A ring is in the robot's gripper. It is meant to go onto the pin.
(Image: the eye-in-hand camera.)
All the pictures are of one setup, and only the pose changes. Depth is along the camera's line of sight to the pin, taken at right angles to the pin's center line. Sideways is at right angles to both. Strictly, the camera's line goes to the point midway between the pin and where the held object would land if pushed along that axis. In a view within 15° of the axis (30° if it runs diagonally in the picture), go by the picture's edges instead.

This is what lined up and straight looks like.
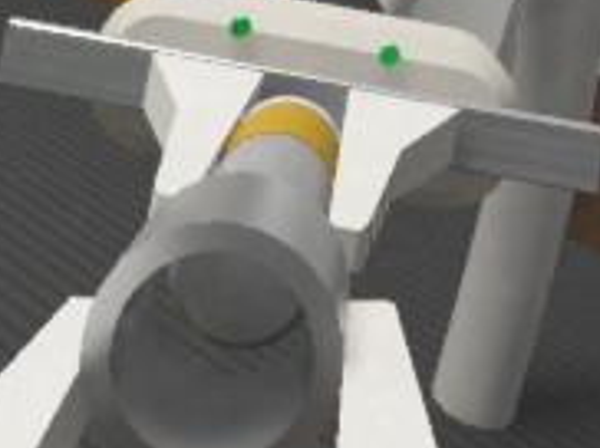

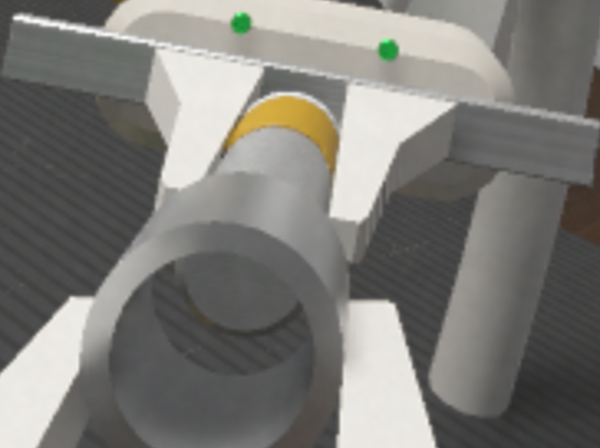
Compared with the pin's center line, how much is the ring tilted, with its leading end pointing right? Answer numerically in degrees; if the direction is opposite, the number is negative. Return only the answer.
0

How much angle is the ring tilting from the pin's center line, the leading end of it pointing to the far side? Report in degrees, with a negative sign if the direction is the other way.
0

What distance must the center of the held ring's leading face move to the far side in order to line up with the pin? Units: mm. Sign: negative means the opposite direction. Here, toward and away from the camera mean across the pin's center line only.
0

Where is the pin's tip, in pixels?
[246, 265]

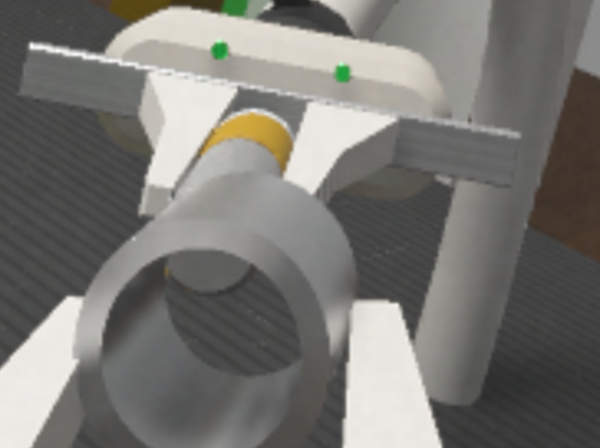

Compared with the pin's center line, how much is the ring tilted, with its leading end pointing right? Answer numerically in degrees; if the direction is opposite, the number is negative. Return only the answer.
6

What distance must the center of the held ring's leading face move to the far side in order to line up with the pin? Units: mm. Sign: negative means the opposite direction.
16

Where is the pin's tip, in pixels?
[209, 242]

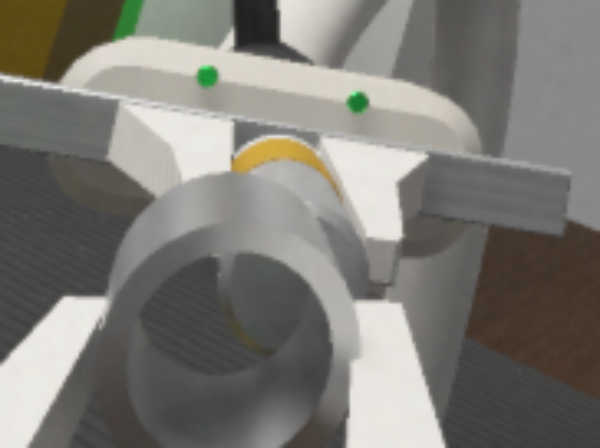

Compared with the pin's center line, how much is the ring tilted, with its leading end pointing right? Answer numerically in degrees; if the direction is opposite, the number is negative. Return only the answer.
-3

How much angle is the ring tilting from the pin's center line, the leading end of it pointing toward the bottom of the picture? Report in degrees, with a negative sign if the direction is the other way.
-5

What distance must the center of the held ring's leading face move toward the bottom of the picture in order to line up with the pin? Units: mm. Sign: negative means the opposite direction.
0

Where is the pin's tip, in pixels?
[295, 282]

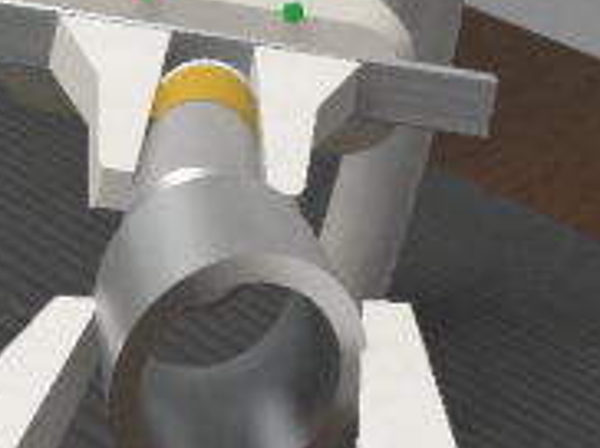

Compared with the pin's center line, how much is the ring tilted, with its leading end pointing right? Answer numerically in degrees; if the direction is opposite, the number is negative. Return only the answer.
-11

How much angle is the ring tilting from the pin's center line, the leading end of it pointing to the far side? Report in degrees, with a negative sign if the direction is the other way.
-5

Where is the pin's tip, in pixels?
[192, 244]

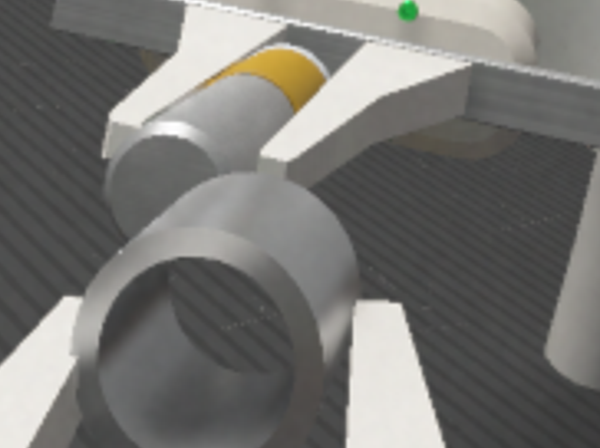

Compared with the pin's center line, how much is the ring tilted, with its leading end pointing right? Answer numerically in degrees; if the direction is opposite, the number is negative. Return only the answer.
0

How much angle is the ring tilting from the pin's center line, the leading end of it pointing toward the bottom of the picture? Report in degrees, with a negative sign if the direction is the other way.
0

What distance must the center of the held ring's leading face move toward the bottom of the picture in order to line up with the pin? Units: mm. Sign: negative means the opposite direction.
-6

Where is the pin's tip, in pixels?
[165, 193]

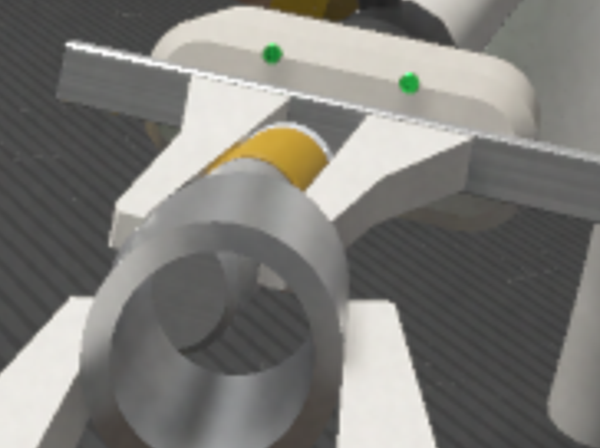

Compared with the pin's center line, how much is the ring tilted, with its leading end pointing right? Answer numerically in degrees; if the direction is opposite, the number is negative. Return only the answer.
-9

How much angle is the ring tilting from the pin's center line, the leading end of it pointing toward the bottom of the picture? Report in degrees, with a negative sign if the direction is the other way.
0

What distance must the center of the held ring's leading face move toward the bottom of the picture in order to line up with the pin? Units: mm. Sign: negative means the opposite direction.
8

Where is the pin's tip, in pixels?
[171, 288]

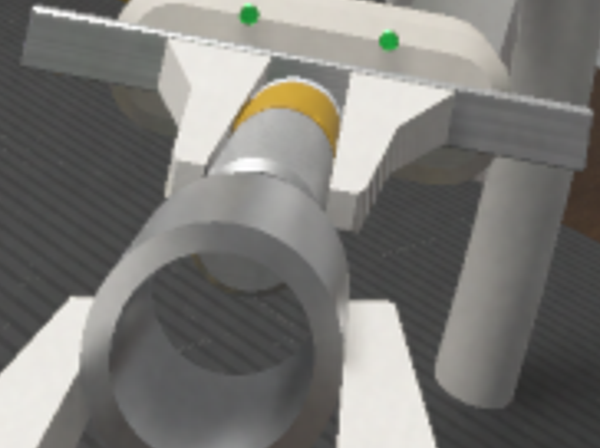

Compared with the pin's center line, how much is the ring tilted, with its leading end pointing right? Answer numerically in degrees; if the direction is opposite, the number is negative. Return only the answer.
0

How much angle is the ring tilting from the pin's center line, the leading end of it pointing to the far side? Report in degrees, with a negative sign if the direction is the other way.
0

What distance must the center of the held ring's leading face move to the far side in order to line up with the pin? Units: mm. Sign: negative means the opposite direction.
0

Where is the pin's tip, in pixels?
[252, 230]
